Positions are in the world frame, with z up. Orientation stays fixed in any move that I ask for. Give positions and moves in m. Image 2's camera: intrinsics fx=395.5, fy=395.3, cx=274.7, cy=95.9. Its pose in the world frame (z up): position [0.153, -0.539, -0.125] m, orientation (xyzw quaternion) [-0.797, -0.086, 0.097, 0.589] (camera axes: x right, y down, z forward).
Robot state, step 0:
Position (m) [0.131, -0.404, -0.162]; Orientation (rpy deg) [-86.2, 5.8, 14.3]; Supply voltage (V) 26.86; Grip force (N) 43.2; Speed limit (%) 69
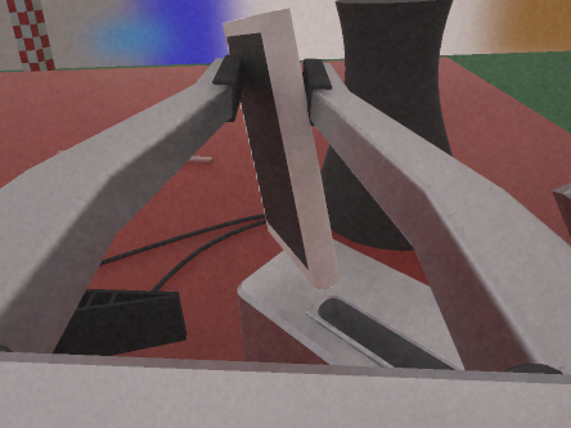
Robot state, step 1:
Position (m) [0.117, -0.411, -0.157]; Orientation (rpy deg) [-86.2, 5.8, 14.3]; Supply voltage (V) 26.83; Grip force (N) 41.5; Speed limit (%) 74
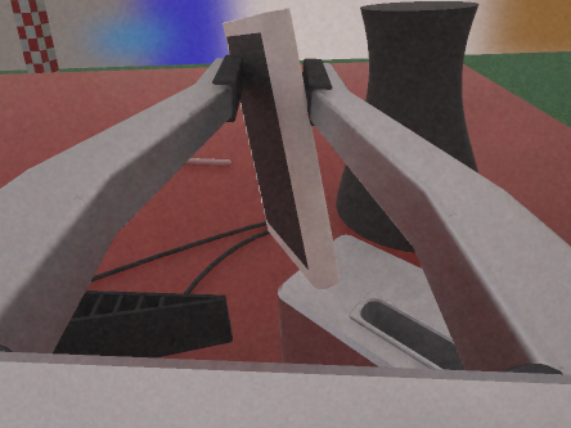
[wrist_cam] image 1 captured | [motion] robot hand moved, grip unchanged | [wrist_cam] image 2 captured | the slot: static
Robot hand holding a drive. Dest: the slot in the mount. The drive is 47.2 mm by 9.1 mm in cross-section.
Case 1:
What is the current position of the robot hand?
[0.117, -0.411, -0.157]
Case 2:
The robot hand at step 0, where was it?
[0.131, -0.404, -0.162]
